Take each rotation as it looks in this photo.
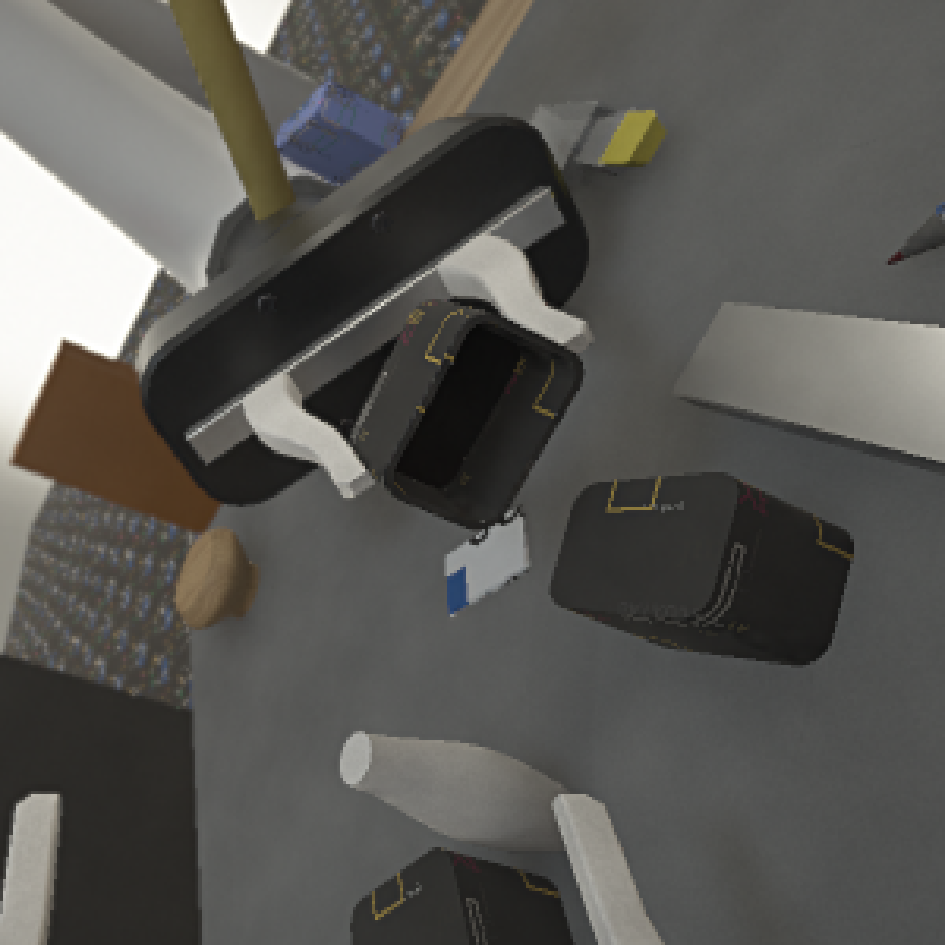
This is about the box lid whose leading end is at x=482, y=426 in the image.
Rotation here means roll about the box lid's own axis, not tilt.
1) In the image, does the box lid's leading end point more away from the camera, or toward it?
toward

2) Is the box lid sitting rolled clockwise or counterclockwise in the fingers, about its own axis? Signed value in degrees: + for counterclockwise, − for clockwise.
31
